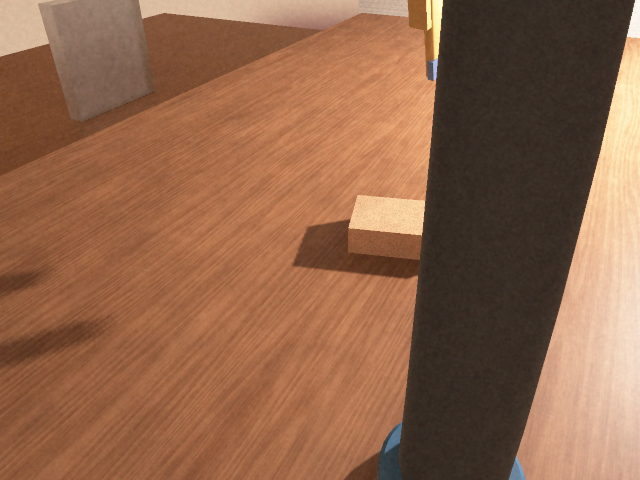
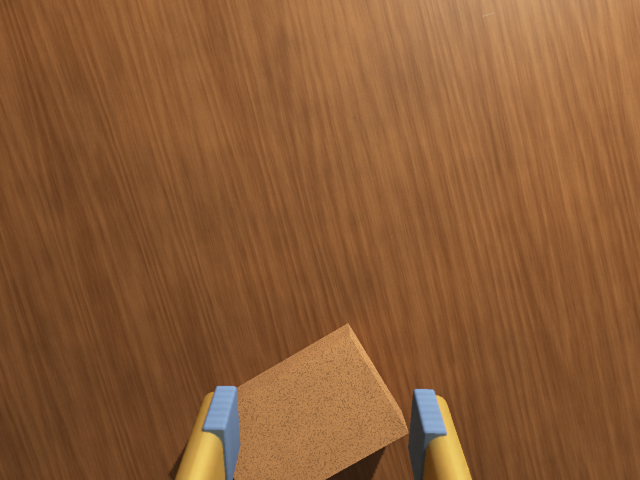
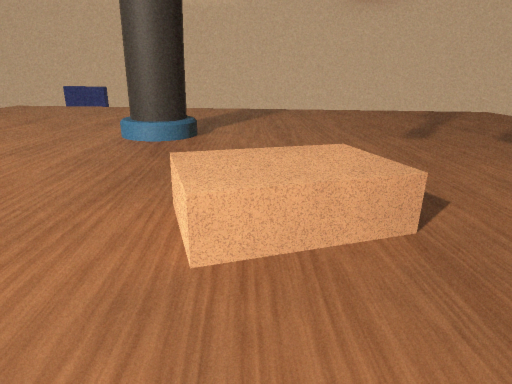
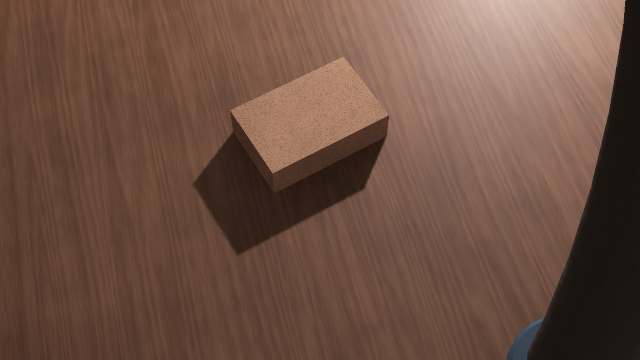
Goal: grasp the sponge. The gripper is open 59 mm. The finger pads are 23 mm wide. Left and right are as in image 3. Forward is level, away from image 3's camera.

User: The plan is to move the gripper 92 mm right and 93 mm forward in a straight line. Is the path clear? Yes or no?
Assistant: Yes
